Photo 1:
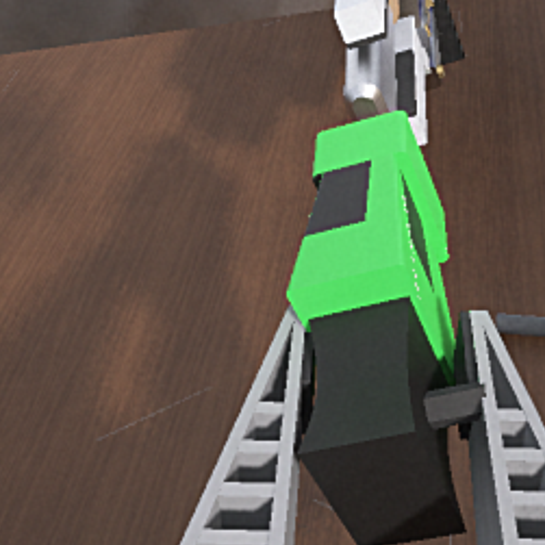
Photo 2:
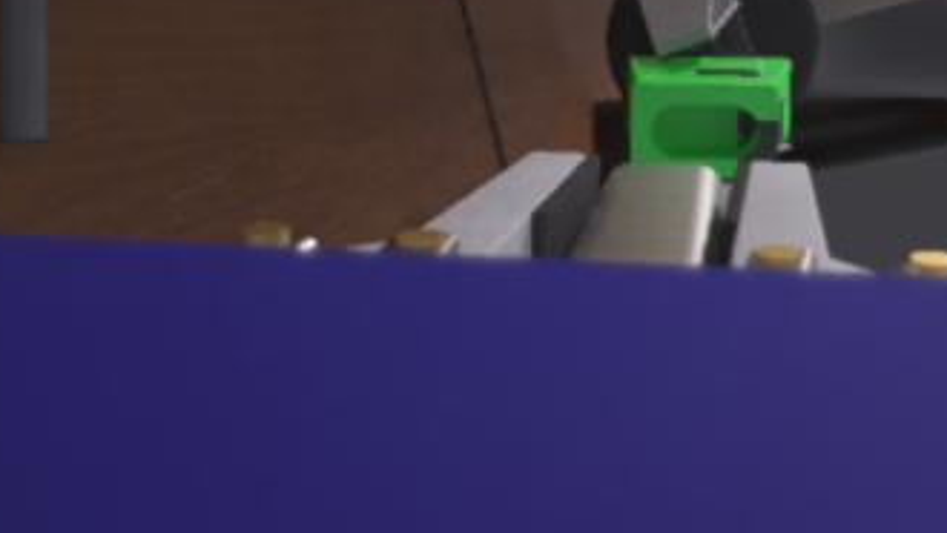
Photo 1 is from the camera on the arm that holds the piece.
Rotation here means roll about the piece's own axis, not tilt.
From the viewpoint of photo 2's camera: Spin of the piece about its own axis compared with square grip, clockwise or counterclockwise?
Clockwise
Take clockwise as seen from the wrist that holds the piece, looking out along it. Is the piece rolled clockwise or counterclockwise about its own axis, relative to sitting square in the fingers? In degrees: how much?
21° counterclockwise
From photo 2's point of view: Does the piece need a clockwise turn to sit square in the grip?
No
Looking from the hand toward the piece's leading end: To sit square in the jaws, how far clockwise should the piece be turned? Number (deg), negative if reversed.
21
